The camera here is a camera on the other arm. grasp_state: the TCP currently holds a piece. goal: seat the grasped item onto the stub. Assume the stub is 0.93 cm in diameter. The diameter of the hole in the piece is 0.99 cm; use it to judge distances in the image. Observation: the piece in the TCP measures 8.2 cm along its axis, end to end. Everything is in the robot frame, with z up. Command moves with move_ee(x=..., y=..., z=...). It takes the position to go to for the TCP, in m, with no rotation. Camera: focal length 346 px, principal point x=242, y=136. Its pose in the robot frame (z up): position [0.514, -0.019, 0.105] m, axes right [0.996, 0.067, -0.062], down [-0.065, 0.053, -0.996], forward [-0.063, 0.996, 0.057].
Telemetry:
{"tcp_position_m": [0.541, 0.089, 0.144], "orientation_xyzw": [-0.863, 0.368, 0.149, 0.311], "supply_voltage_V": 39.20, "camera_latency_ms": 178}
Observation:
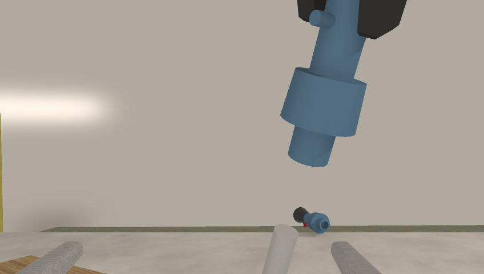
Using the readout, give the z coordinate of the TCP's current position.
0.144
